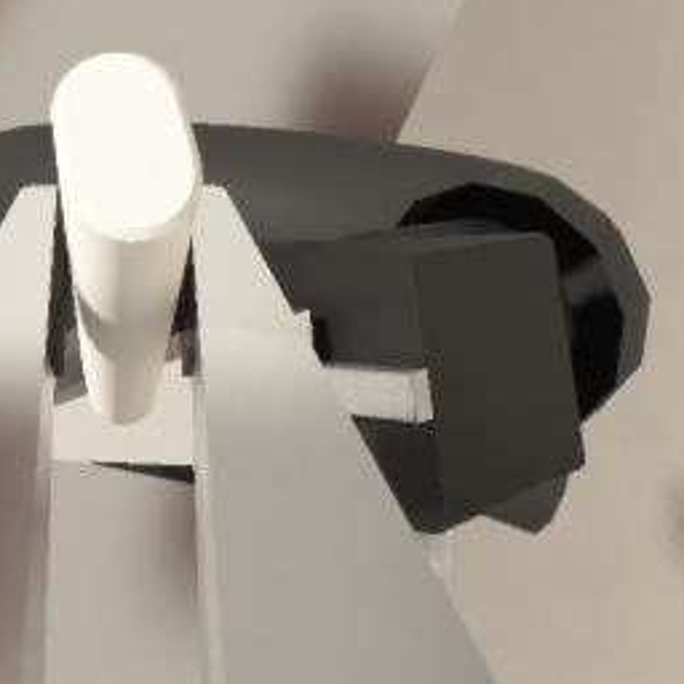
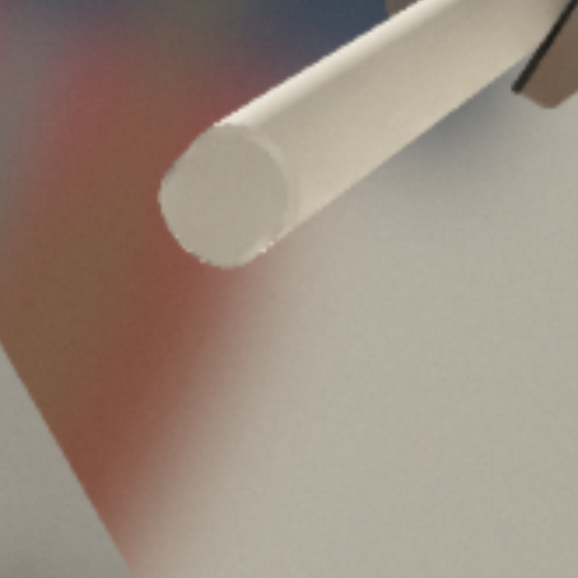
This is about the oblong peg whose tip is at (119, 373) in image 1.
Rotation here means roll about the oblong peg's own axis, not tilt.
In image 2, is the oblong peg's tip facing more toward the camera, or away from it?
Toward

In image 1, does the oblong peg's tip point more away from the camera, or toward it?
Away

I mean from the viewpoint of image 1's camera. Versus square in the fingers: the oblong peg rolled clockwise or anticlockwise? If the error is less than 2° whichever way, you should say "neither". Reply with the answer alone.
Anticlockwise

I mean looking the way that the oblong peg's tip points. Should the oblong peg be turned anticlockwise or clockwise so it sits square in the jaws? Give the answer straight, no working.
Clockwise

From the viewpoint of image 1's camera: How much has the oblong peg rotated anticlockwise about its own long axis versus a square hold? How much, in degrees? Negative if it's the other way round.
13

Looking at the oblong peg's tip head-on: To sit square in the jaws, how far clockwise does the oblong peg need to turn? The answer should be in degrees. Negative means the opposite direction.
-13
